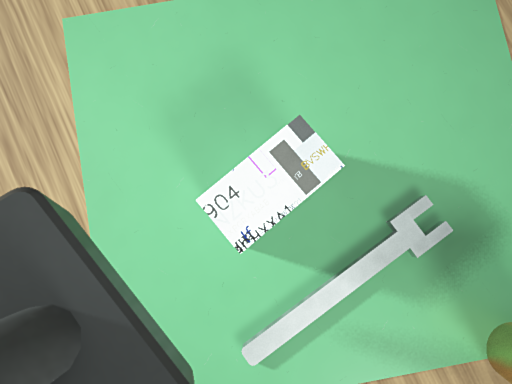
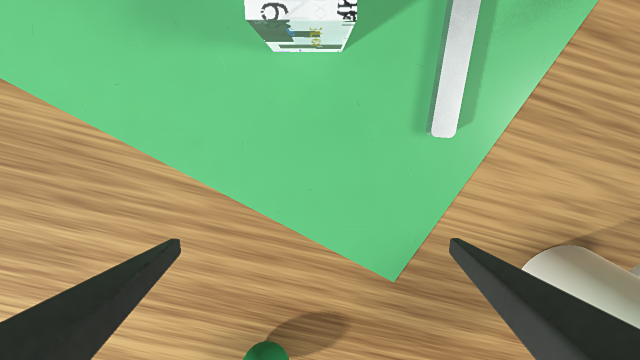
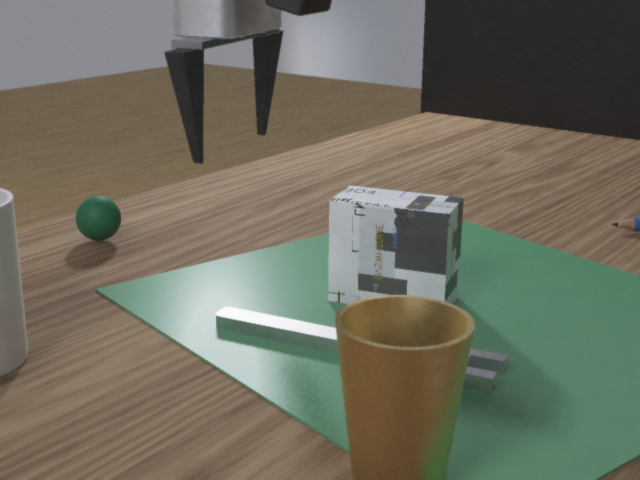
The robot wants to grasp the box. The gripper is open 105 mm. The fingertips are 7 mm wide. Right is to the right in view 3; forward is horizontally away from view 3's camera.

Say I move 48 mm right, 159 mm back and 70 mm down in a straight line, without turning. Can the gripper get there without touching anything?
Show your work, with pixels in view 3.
Path of the gripper's tip: [232, 148] to [287, 314]
Height above the table: 106 mm to 36 mm
Nothing is in the way.
Answer: Yes.
